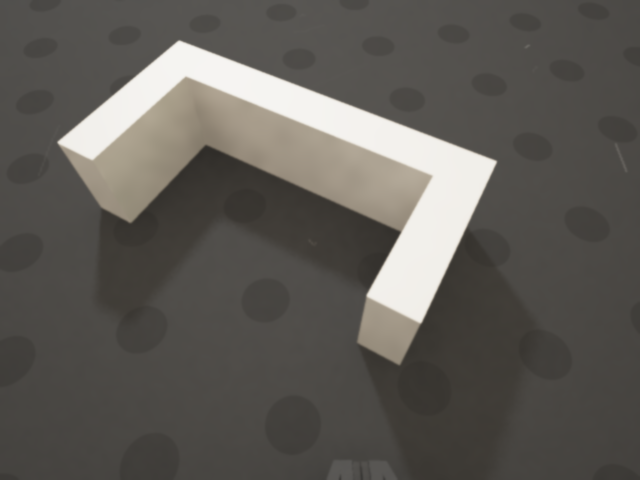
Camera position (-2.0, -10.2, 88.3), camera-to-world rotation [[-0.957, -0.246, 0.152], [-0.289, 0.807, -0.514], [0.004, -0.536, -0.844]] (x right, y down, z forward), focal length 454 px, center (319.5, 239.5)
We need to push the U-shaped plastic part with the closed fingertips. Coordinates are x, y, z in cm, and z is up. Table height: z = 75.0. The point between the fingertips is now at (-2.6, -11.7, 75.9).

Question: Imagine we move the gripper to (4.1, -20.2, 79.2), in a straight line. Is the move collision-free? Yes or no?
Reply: Yes

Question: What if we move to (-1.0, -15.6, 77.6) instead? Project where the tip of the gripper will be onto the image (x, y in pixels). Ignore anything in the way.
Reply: (339, 283)
